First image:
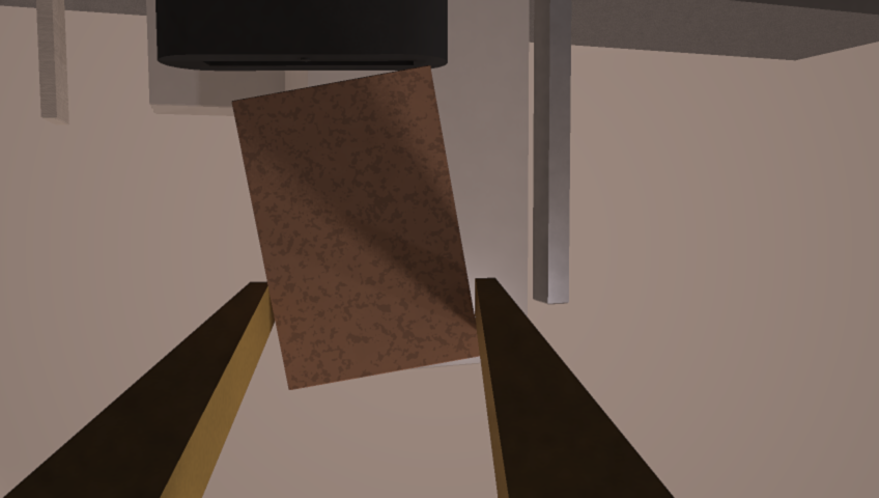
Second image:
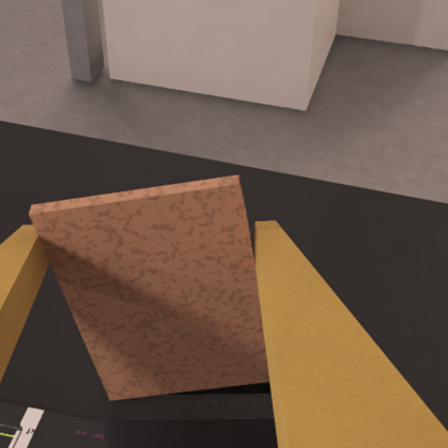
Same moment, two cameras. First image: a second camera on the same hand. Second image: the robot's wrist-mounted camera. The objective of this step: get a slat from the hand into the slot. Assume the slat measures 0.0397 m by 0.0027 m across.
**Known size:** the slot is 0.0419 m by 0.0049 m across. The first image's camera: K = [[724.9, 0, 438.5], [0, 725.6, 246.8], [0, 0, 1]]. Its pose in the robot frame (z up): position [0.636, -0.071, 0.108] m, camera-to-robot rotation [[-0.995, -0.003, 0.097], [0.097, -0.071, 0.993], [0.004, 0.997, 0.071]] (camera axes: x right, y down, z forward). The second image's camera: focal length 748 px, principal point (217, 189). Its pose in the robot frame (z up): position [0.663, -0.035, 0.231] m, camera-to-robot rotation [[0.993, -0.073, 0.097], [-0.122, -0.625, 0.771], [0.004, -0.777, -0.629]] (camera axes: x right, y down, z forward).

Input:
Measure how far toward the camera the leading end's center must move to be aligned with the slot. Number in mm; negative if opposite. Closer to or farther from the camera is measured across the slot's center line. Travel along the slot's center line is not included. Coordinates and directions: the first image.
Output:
-4.3

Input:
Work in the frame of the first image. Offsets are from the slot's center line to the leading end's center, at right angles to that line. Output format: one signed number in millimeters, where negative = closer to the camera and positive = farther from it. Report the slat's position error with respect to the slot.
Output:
-4.3
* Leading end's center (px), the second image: (193, 386)
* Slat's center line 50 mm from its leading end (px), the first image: (377, 329)
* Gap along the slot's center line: 4.6 mm
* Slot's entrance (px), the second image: (213, 385)
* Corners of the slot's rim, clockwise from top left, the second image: (127, 378), (299, 376), (301, 393), (125, 395)
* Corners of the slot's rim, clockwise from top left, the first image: (202, 61), (413, 60), (413, 65), (209, 65)
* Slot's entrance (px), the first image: (310, 63)
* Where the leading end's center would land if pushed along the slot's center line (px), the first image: (331, 60)
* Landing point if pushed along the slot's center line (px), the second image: (193, 398)
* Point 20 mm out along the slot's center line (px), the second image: (213, 330)
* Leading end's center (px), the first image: (331, 83)

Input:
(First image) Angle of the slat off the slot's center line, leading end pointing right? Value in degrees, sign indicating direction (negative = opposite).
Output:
-9.9

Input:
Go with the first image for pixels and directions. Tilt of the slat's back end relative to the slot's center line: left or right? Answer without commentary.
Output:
Right
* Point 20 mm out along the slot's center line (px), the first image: (311, 162)

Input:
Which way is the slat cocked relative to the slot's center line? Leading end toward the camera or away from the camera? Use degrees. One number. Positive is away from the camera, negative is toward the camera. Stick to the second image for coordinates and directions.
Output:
-0.3

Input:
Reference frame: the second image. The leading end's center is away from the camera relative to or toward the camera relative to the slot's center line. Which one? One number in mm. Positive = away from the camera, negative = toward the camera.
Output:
-3.5

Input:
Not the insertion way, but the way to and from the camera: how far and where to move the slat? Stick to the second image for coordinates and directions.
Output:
3.5 mm farther from the camera
